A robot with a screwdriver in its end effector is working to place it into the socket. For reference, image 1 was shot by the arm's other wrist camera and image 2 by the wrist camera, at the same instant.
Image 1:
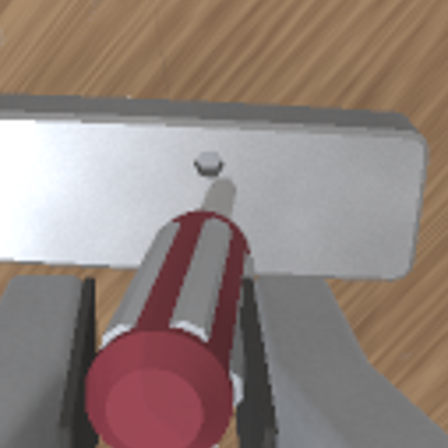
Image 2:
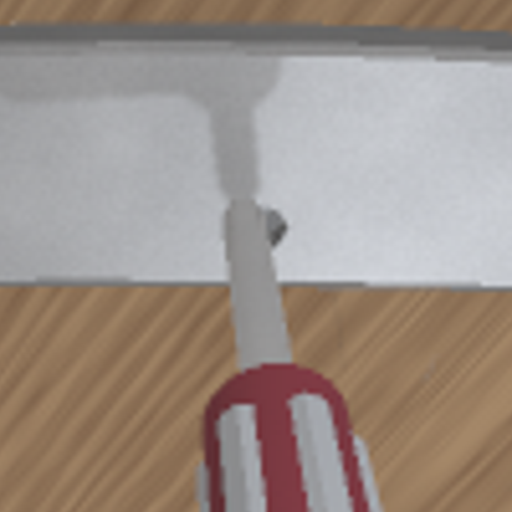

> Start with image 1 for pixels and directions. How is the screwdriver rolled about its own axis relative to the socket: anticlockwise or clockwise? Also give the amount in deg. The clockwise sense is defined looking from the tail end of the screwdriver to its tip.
Unclear from this view: somewhere between 6° clockwise and 25° anticlockwise. A closer look or another angle would help.
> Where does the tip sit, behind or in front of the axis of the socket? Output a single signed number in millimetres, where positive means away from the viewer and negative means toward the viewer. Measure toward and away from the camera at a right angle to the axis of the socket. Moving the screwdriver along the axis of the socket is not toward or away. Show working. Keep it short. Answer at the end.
Image 1: tip at (222, 189), socket at (209, 164)
Image 2: tip at (243, 215), socket at (265, 227)
Let g be the gap along the axis, d the offset away from image 1's camera, and s the offset to the right in image 1
s ≈ 3.0 mm
In image 1 it looks 5.5 mm out along the axis: 0.3 g + 0.95 d - 0.02 s = 5.5
In image 2 it looks -1.8 mm out along the axis: 0.32 g - 0.95 d + 0.04 s = -1.8
Solving: g = 5.9 mm, d = 4.0 mm
Answer: 4.0
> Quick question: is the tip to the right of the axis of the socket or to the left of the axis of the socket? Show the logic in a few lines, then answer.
Tip at (222, 189), socket at (209, 164)
Gap along the axis ≈ 5.9 mm
Pushed straight in, it lands at (222, 180)
Its miss has a component of 13.1 px to the right
Scale that way ≈ 4.32 px/mm
Offset = 13.1 / 4.32 = 3.0 mm
Answer: Right
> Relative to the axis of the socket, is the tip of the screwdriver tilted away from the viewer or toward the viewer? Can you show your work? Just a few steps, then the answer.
Tip at (222, 189)
50 mm back along its center line: (204, 249)
If it were straight, that would be at (226, 283)
The difference has a component of 32.8 px toward the viewer
At about 5.29 px/mm, that's 32.8 / 5.29 = 6.2 mm
Its tail end leans asin(6.2 / 50) = 7° that way, so its tip points away from the viewer
Answer: Away
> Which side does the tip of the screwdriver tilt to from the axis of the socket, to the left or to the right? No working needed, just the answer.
Right
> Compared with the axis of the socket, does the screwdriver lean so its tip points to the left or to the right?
Right
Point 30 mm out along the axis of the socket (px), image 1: (208, 209)
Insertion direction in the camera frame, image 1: [0.04, -0.34, 0.94]
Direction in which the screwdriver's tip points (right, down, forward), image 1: [0.12, -0.22, 0.97]
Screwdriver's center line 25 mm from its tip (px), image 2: (255, 296)
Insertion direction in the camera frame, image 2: [-0.05, -0.47, 0.88]
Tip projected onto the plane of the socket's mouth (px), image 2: (243, 203)
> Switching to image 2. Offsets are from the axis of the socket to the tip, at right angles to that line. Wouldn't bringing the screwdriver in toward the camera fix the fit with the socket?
No
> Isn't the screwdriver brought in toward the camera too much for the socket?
Yes
